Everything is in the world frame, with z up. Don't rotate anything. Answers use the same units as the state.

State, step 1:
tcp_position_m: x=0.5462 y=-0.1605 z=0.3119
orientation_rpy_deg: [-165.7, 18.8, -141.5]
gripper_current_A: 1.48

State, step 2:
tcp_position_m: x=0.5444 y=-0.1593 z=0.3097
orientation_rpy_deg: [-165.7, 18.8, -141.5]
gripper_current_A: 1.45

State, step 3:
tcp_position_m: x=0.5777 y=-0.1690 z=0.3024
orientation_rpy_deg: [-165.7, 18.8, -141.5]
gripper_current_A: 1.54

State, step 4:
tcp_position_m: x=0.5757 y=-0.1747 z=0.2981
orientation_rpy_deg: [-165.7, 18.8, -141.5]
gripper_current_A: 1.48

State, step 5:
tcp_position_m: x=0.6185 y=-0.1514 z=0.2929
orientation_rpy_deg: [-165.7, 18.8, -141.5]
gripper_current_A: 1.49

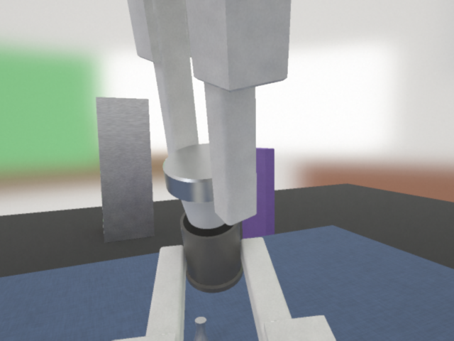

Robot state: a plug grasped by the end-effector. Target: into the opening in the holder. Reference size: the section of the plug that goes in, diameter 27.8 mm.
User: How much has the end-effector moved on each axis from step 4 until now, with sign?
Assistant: x=0.0428 y=0.0233 z=-0.0052
